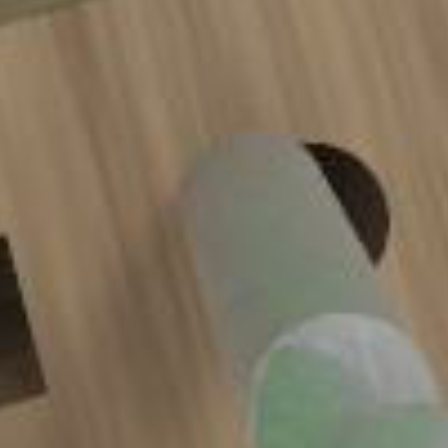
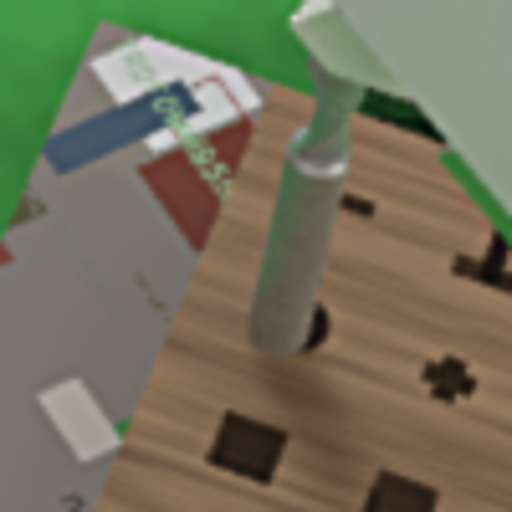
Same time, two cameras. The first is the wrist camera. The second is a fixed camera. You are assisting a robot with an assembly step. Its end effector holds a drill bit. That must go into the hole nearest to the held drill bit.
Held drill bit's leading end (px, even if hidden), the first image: (254, 202)
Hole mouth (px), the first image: (312, 223)
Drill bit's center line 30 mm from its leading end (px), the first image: (327, 377)
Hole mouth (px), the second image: (298, 322)
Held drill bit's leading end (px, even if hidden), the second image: (276, 332)
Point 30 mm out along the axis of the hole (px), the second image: (336, 162)
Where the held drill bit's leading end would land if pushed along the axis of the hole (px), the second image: (276, 333)
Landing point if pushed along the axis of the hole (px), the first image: (254, 201)
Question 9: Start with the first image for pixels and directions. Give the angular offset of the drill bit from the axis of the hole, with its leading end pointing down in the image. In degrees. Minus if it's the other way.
-0.3
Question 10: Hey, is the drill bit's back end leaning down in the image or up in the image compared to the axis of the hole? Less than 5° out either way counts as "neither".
neither
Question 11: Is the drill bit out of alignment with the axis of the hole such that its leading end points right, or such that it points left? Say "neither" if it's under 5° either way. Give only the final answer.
neither
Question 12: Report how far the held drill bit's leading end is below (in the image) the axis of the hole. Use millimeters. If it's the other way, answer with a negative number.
-1.0
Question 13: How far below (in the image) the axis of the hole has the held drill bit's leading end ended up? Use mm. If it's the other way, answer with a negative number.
-1.0
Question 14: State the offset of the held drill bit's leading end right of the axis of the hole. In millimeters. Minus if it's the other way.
-2.6
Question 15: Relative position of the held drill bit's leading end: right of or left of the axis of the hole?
Left
